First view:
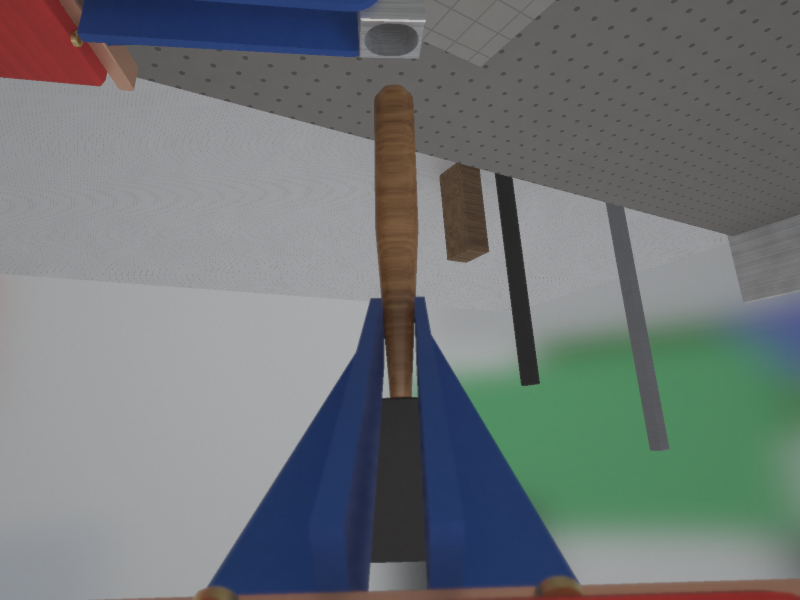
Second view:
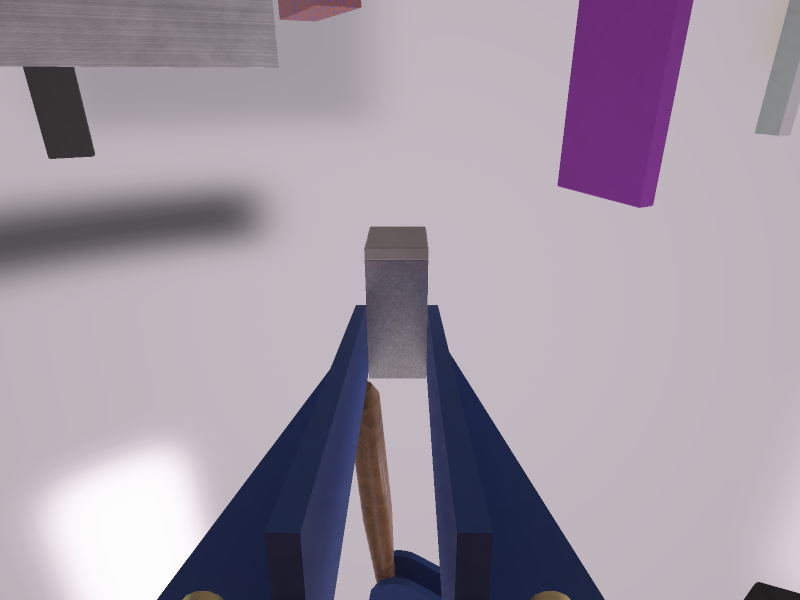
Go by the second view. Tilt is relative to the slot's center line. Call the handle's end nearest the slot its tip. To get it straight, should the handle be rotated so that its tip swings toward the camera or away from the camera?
Toward the camera
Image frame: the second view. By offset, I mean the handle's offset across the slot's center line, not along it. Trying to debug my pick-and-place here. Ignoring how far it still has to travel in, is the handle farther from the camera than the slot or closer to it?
Farther
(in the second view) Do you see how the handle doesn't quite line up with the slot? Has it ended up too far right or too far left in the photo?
It's ended up too far left.
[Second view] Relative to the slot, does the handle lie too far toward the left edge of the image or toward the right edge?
It lies too far toward the left edge.
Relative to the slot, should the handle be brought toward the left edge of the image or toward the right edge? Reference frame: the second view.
It should be brought toward the right edge.
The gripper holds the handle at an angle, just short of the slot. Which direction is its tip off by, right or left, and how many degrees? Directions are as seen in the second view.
Left, 4 degrees
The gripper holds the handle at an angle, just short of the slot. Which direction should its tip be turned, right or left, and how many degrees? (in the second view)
Right, 4 degrees
